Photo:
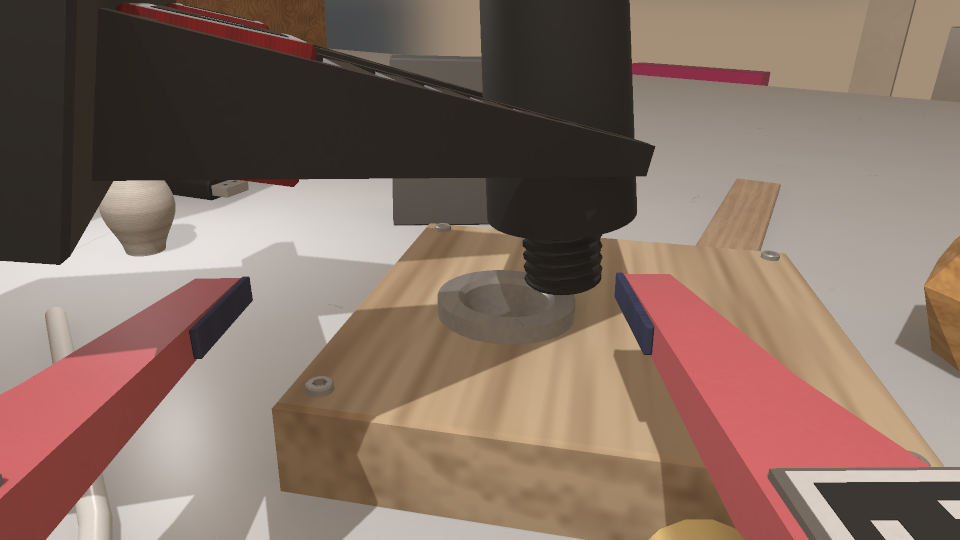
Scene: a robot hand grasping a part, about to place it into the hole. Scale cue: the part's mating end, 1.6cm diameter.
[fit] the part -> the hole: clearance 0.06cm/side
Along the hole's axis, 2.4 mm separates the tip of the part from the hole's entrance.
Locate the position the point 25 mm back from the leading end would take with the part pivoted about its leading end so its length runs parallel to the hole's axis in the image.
[573, 157]
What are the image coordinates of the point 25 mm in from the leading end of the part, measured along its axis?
[559, 159]
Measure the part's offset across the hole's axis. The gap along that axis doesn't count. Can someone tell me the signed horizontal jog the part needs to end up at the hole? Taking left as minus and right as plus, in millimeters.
-11 mm
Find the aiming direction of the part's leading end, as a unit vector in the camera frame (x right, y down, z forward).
[0.08, 0.91, 0.41]
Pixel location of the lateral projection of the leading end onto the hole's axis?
[507, 284]
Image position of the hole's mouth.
[506, 295]
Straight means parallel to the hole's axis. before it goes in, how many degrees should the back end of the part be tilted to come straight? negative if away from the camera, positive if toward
-3°
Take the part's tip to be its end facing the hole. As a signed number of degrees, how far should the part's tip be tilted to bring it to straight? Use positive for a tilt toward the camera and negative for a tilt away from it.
+3°
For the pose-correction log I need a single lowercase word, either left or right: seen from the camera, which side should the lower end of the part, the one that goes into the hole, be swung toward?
left
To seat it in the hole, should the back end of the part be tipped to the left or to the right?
right
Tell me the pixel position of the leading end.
[563, 279]
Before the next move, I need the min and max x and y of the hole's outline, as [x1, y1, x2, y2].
[463, 279, 549, 314]
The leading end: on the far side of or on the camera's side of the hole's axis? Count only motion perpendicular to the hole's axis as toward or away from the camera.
far side
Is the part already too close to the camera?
No
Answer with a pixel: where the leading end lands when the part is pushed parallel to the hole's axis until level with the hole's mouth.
[562, 290]
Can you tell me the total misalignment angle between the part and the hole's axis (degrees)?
7
